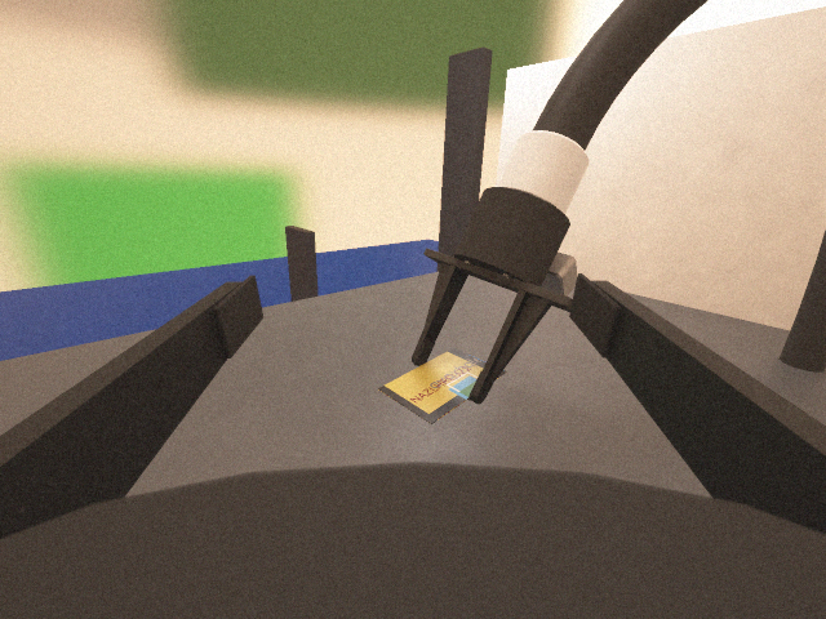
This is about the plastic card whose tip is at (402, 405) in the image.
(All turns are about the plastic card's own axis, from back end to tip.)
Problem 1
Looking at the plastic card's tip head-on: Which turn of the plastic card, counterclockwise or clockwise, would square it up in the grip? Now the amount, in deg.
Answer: 5 degrees clockwise
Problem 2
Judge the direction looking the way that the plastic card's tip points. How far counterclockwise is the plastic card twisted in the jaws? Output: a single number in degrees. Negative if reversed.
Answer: -5
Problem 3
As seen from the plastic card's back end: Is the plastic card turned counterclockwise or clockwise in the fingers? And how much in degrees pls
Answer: 5 degrees clockwise
